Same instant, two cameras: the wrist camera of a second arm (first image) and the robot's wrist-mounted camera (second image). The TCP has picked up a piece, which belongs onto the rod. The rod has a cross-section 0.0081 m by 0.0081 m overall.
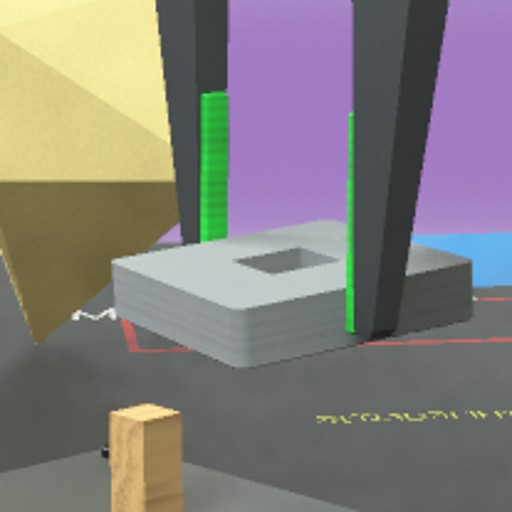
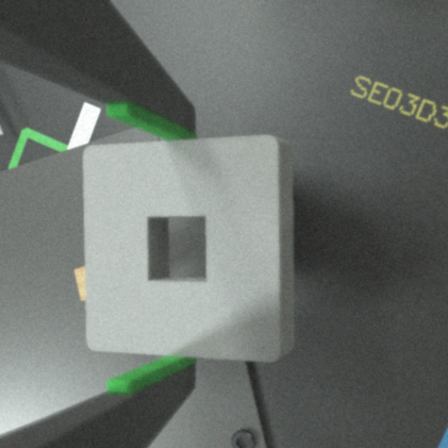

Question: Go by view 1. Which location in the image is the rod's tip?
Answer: (145, 412)
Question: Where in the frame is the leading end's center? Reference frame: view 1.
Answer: (289, 317)
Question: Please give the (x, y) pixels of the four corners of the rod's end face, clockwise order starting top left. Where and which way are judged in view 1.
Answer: (109, 412), (147, 403), (181, 412), (142, 421)
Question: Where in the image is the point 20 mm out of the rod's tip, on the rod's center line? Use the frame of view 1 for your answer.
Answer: (142, 289)
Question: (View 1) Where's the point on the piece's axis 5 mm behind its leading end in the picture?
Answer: (287, 288)
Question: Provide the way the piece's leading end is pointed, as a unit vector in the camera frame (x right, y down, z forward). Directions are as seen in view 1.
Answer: [0.08, 0.96, 0.26]
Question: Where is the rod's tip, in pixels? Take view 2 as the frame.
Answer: (91, 281)
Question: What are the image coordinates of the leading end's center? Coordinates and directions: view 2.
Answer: (196, 247)
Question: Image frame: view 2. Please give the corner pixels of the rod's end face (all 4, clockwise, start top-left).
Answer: (74, 269), (102, 261), (109, 293), (81, 301)
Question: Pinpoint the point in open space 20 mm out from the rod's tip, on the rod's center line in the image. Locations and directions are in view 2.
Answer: (46, 286)
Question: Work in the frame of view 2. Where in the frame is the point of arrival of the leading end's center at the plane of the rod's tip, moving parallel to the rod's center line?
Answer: (212, 247)
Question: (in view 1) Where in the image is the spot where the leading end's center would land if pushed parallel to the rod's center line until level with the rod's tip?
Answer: (289, 378)
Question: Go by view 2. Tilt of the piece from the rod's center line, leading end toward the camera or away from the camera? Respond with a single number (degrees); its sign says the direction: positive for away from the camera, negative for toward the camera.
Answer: -5
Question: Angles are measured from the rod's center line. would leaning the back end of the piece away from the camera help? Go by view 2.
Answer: no
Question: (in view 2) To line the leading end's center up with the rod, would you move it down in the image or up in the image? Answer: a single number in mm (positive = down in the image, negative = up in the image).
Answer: 6.4
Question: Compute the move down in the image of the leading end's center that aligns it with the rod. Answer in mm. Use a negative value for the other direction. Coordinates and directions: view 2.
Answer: 6.4
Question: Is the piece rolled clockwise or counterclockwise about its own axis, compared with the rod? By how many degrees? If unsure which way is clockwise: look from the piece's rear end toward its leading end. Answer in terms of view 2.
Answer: 14° clockwise
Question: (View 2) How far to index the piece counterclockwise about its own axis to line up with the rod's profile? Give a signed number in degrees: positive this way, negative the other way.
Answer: 14
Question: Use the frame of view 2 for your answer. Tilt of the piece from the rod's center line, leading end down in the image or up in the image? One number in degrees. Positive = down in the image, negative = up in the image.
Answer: -1
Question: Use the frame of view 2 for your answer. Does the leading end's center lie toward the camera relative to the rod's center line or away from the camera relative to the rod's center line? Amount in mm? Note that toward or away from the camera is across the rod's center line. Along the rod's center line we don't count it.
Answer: 32.5 mm toward
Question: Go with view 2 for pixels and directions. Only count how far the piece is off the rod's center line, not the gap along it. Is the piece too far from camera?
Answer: No
